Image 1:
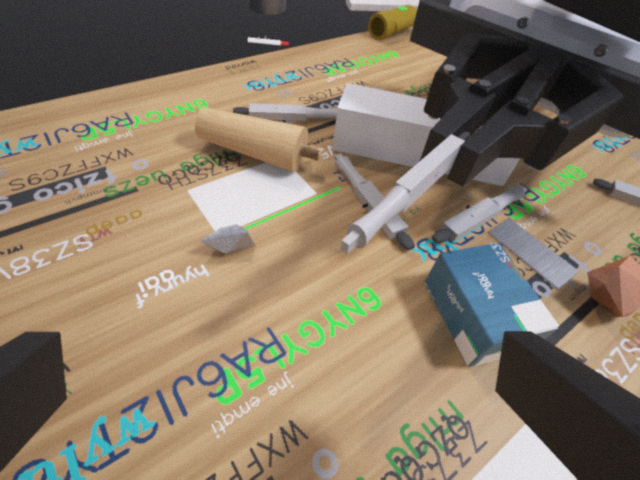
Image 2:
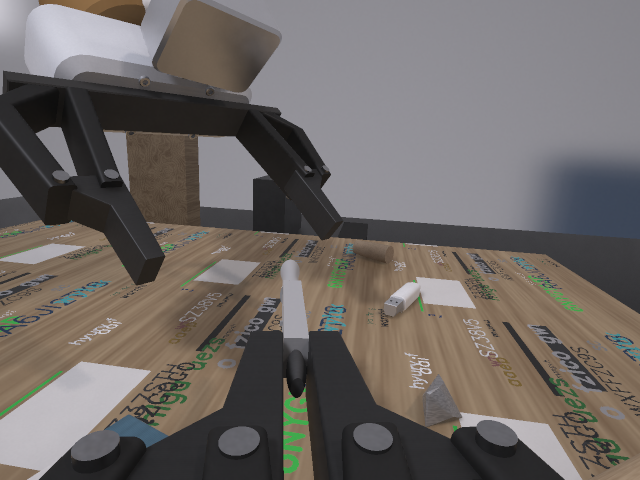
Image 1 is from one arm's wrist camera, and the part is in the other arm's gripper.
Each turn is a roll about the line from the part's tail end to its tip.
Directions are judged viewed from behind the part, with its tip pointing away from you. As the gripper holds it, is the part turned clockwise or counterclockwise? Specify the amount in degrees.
clockwise, 1°

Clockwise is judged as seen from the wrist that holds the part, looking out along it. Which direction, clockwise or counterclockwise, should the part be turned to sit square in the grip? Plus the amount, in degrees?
counterclockwise, 1°

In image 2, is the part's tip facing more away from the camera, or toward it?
away
